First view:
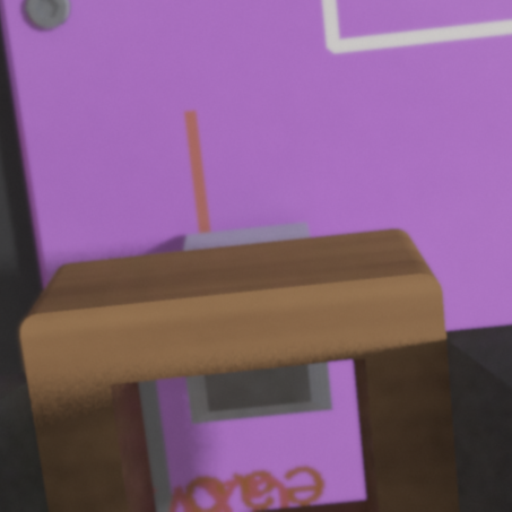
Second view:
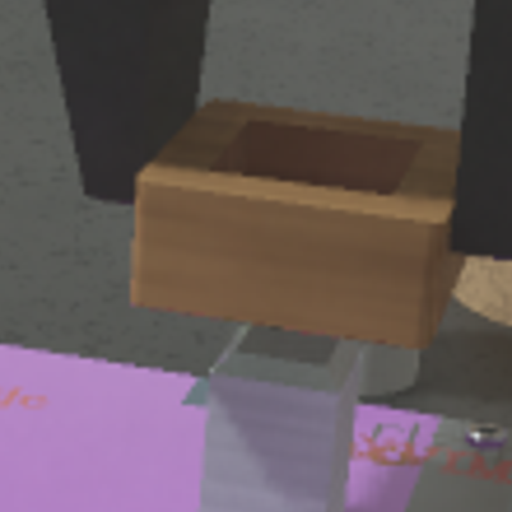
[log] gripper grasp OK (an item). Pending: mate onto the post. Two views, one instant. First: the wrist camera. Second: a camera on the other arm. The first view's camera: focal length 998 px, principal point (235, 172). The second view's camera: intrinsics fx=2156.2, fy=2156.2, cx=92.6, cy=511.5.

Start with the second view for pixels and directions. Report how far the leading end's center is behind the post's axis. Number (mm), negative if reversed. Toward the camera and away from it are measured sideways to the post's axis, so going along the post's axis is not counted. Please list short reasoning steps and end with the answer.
The second view: leading end at (306, 277), post at (289, 342)
The first view: leading end at (250, 412), post at (254, 358)
Let g be the gap along the axis, d the offset away from the second view's camera, and s the offset to the right in the second view
s ≈ 1.0 mm
In the second view it looks 6.6 mm out along the axis: 0.92 g + 0.38 d = 6.6
In the first view it looks 4.4 mm out along the axis: 0.38 g + 0.89 d + 0.24 s = 4.4
Solving: g = 6.4 mm, d = 2.0 mm
So: 2.0
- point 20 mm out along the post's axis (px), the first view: (256, 469)
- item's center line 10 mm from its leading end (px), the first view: (250, 471)
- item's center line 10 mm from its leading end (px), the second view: (315, 181)
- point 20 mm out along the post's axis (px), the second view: (308, 149)
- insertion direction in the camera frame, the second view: [-0.05, 0.89, 0.46]
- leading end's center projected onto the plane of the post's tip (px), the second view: (300, 335)
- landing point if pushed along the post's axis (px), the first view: (249, 381)
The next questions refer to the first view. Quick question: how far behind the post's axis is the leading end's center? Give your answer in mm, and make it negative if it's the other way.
2.2
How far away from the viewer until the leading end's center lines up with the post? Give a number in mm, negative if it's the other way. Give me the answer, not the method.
-2.2
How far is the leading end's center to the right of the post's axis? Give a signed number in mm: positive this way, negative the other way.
-0.5
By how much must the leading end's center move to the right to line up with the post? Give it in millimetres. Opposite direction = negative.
0.5
